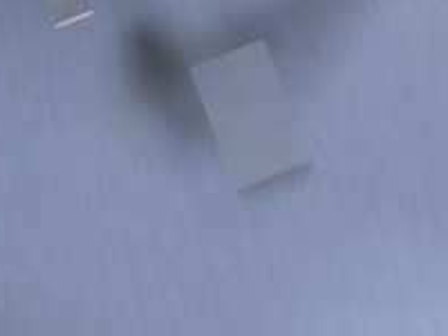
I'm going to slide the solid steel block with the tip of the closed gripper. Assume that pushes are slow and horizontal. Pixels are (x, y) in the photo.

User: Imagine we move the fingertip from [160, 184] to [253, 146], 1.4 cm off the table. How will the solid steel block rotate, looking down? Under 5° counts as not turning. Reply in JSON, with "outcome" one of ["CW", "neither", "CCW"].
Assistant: {"outcome": "CCW"}
